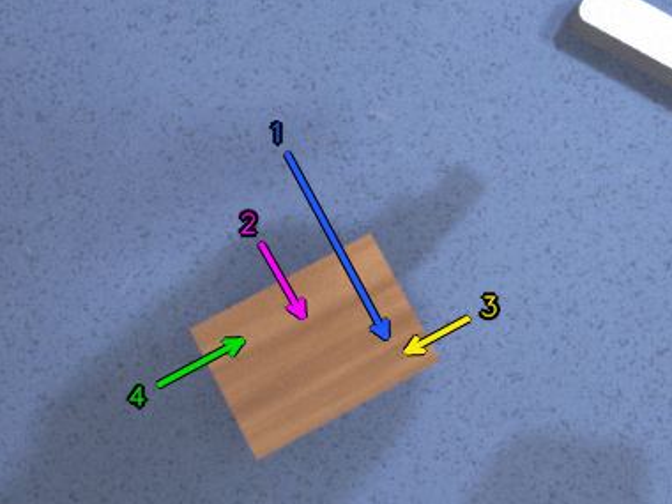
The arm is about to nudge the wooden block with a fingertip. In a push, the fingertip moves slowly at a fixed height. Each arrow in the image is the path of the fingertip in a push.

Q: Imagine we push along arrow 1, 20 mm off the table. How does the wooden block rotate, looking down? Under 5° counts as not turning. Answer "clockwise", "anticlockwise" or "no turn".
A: clockwise

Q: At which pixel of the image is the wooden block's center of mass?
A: [316, 342]

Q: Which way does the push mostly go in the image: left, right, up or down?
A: down
